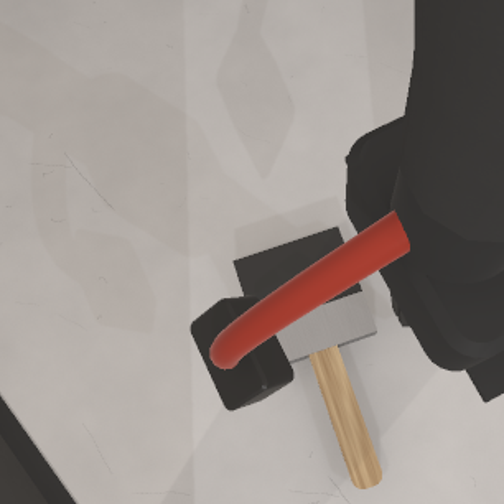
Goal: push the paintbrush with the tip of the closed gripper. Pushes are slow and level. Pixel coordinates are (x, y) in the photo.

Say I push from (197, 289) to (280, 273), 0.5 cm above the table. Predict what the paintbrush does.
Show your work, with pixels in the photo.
In the photo, it goes mostly right.
The center of mass is at (316, 332).
The push's line passes above the center of mass.
Pushing right, above the center of mass, turns it clockwise.
Answer: It slides, and turns clockwise by about 15° (seen from above).
